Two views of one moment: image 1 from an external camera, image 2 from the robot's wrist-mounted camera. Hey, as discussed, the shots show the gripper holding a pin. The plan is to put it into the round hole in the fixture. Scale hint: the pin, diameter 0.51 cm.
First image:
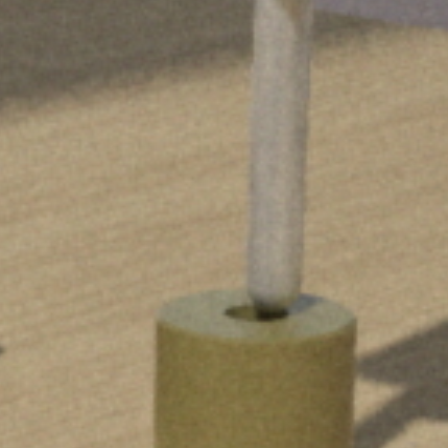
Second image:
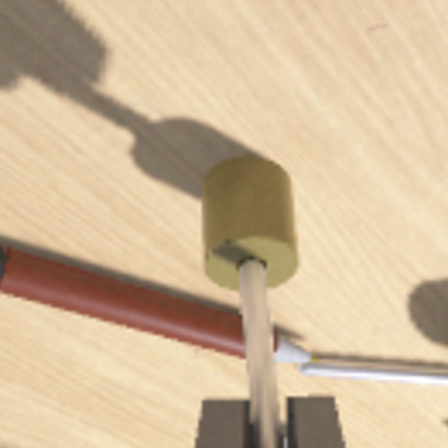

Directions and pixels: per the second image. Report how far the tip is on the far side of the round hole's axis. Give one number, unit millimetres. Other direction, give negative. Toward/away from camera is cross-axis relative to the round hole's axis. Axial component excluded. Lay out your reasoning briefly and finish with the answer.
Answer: The second image: tip at [251, 262], round hole at [251, 266]
The first image: tip at [272, 310], round hole at [256, 313]
Let g be the gap along the axis, d the offset away from the second image's camera, and s the offset to the right in the second image
s ≈ 0.0 mm
In the second image it looks -0.7 mm out along the axis: 0.81 g + 0.59 d = -0.7
In the first image it looks 1.4 mm across the axis (right is positive): -0.93 d + 0.36 s = 1.4
Solving: g = 0.2 mm, d = -1.5 mm
Answer: -1.5
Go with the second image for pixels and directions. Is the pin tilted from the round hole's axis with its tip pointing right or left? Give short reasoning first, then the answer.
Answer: Tip at [251, 262]
30 mm back along its center line: [264, 406]
If it were straight, that would be at [259, 406]
The difference has a component of 5.8 px right
At about 5.93 px/mm, that's 5.8 / 5.93 = 1.0 mm
Its back end leans asin(1.0 / 30) = 2° that way, so its tip points left
Answer: Left
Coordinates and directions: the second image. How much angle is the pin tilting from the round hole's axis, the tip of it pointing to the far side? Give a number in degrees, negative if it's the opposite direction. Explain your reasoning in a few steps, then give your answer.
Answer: If it were straight, the pin would be seen about 54° from end-on
It's seen about 54° from end-on
Its back end leans 54 - 54 = 0°
Answer: 0
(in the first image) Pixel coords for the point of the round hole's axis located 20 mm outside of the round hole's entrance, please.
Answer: [262, 93]
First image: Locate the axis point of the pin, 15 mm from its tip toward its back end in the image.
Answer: [278, 147]
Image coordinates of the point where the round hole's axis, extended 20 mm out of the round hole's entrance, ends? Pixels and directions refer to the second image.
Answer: [256, 358]
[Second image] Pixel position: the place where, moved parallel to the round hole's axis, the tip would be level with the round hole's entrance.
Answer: [251, 262]
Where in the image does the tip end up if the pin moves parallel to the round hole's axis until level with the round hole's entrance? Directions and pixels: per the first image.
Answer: [272, 312]
